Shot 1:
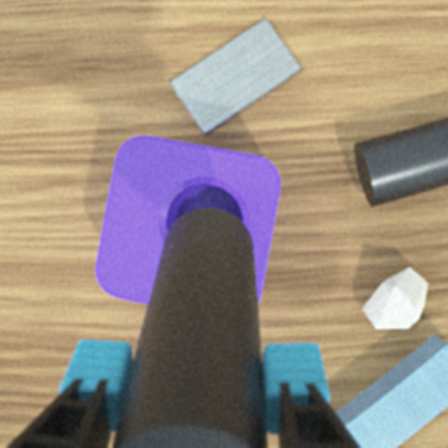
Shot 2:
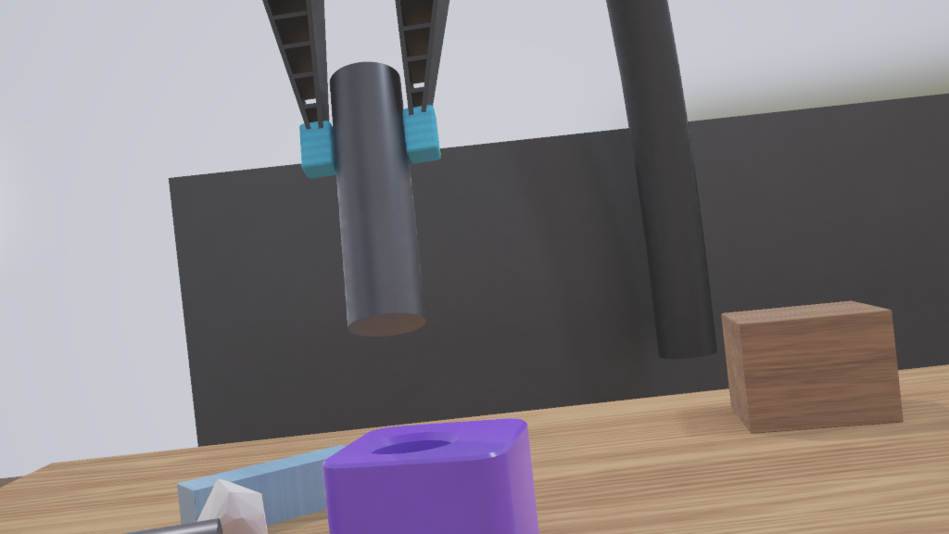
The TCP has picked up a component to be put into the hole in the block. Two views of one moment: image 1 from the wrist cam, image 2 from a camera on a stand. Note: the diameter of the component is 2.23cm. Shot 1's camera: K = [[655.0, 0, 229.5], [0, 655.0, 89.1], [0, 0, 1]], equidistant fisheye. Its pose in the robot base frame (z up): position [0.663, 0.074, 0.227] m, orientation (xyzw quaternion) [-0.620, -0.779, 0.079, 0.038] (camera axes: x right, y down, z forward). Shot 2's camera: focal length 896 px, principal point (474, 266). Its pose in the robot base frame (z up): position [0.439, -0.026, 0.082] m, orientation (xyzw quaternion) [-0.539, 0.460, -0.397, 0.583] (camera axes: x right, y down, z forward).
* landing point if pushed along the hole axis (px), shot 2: (399, 439)
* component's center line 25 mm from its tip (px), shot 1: (204, 299)
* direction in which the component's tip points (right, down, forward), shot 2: [0.12, 0.93, -0.34]
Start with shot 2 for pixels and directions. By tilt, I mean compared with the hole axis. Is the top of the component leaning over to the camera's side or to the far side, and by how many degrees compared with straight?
To the far side, 20.1 degrees.
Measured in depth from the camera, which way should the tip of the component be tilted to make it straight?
Away from the camera
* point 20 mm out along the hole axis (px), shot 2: (402, 370)
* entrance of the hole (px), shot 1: (204, 222)
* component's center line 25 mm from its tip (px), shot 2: (379, 243)
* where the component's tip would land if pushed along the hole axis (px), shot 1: (216, 242)
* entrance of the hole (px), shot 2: (410, 442)
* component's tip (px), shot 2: (387, 325)
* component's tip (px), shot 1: (208, 250)
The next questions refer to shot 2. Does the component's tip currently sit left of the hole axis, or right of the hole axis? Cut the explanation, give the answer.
left
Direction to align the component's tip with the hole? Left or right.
right
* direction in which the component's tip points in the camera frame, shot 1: [0.01, -0.18, 0.98]
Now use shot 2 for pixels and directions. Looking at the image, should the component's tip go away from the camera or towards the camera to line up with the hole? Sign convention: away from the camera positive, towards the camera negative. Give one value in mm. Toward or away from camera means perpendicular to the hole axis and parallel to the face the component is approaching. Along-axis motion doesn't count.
-6.1
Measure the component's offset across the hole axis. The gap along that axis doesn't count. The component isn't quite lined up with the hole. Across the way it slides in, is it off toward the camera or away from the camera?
away
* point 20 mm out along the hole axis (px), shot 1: (198, 225)
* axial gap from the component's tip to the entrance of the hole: 32.8 mm
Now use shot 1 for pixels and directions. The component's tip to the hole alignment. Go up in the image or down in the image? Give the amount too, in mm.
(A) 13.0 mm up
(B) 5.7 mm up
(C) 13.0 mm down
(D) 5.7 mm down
B
